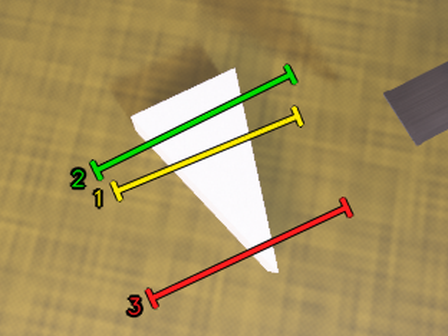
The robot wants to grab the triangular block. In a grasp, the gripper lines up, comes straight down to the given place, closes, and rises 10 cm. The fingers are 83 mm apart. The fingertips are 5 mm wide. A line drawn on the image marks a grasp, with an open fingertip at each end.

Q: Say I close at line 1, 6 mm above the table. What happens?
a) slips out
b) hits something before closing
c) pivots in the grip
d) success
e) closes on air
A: d
